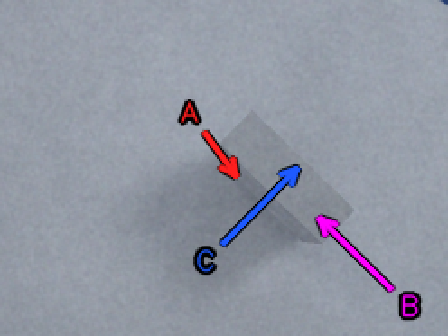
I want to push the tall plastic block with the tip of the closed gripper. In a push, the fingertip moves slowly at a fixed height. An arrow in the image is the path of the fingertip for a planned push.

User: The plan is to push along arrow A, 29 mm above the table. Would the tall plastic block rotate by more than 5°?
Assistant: Yes
